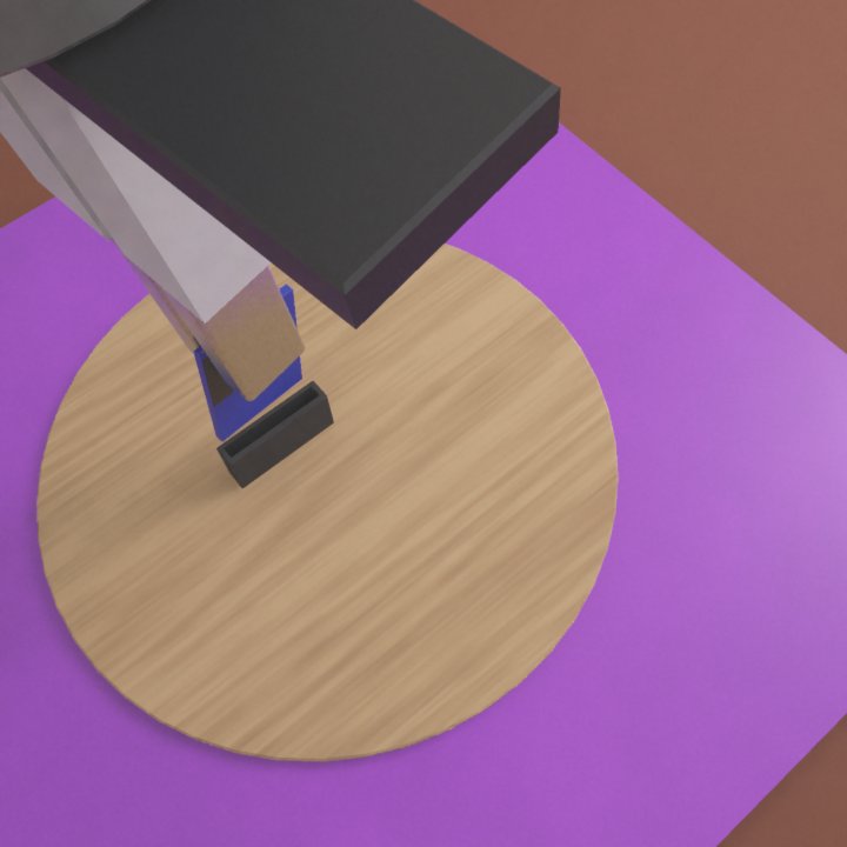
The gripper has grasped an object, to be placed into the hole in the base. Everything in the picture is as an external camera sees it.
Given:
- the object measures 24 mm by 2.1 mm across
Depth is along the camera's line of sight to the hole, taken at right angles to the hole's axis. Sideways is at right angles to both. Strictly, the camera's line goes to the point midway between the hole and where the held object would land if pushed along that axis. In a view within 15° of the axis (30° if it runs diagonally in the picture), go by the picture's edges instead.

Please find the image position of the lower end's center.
(260, 407)
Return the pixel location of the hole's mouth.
(272, 421)
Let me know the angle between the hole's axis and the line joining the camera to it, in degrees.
29
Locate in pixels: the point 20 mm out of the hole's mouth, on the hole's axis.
(255, 378)
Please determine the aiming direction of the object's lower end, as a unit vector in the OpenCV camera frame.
[-0.05, 0.53, 0.85]
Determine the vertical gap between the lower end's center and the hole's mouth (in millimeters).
5.8
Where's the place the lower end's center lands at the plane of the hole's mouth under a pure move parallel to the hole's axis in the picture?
(265, 419)
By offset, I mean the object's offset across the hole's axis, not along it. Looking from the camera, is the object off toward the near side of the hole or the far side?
Far side
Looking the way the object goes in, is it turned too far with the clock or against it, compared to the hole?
Against it
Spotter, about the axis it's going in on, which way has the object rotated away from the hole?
Counterclockwise
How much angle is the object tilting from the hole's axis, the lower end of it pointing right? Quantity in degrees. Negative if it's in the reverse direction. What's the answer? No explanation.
-7
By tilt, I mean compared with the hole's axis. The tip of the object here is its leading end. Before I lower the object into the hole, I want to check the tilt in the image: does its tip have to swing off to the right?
Yes
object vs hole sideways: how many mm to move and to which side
1.3 mm, right
